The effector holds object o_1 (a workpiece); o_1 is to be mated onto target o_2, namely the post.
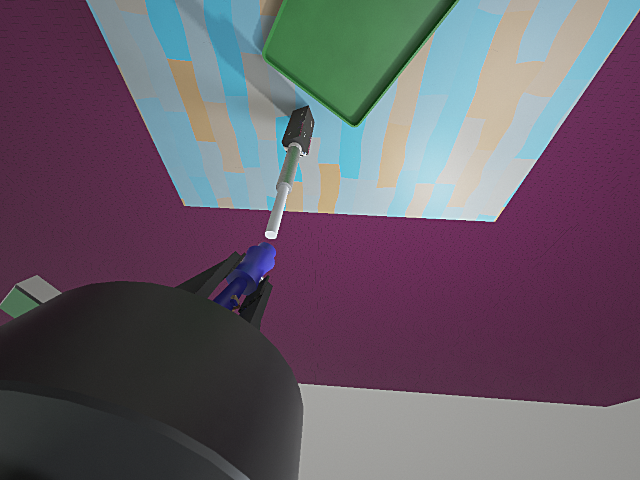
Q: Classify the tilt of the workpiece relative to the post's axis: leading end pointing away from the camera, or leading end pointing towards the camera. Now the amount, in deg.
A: 7 deg away

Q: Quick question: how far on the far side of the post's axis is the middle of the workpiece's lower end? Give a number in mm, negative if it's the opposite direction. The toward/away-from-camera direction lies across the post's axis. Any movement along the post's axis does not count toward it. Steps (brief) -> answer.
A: Leading end at (267, 250), post at (270, 235)
Gap along the axis ≈ 12.3 mm
Pushed straight on, it lands at (270, 237)
Its miss has a component of 2.4 px away from the camera
Scale that way ≈ 0.93 px/mm
Offset = 2.4 / 0.93 = 2.6 mm
=> 2.6

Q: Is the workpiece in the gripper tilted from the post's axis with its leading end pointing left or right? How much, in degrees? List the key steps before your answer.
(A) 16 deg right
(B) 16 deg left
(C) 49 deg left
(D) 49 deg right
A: Leading end at (267, 250)
50 mm back along its center line: (225, 302)
If it were straight, that would be at (248, 316)
The difference has a component of 26.5 px left
At about 1.86 px/mm, that's 26.5 / 1.86 = 14.2 mm
Its back end leans asin(14.2 / 50) = 16° that way, so its leading end points right
=> A
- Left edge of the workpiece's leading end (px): (258, 245)
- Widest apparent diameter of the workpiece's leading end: 20 px
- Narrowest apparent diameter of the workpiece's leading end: 14 px
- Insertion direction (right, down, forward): [0.07, -0.72, 0.69]
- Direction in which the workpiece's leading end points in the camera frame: [0.29, -0.53, 0.79]
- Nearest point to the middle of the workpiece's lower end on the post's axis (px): (267, 247)
